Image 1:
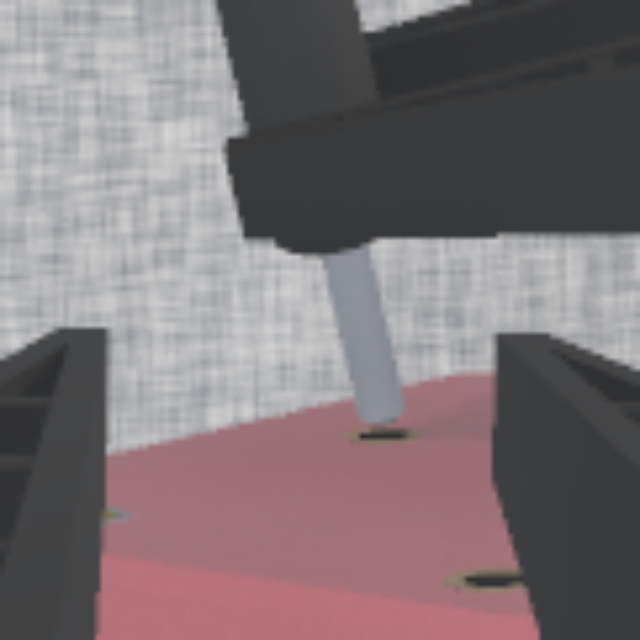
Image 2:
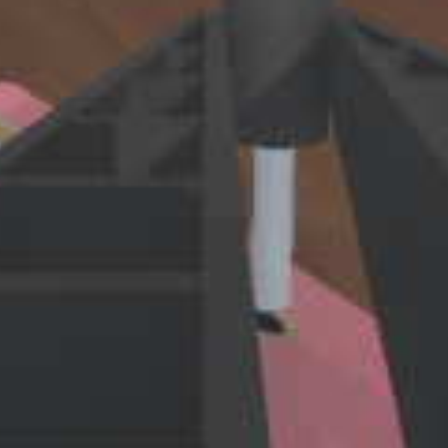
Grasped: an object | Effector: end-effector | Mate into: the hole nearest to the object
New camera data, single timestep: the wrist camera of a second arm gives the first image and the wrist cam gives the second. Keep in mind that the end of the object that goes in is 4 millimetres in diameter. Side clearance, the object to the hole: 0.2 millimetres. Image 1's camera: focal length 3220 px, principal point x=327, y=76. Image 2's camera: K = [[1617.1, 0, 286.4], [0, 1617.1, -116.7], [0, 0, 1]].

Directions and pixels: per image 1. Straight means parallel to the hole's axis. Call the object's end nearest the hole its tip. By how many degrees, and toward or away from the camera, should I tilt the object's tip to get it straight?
19 degrees, toward the camera.

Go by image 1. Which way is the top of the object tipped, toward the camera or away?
toward
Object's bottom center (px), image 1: x=383, y=416

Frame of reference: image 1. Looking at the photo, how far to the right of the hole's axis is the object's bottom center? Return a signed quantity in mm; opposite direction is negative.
0
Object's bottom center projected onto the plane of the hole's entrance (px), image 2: x=265, y=322
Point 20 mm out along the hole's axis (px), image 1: x=378, y=194
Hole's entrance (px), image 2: x=264, y=322
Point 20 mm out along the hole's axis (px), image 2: x=338, y=150
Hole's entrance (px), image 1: x=384, y=435
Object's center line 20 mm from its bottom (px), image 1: x=333, y=201
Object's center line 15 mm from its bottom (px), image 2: x=273, y=163
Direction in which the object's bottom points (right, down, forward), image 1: [0.21, 0.90, 0.38]
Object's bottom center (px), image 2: x=271, y=308
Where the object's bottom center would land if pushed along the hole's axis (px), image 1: x=384, y=435
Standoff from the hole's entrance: 2 mm

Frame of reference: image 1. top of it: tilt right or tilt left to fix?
right

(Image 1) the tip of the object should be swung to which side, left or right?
left
